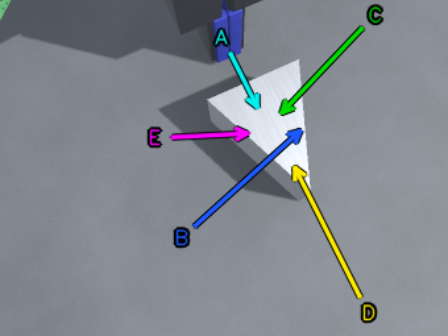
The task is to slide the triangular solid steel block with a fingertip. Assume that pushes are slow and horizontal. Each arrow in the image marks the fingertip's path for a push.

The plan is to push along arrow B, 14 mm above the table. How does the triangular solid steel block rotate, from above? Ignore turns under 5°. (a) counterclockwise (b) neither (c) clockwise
a
